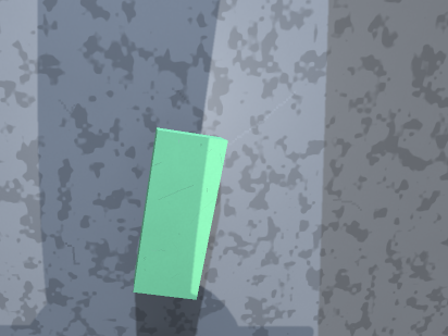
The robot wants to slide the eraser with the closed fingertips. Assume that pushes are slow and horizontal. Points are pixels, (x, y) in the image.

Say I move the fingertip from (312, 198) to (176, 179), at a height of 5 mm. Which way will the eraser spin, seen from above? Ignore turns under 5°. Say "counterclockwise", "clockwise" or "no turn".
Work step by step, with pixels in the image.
In the image, it goes mostly left.
The center of mass is at (176, 215).
The push's line passes above the center of mass.
Pushing left, above the center of mass, turns it counterclockwise.
Answer: counterclockwise
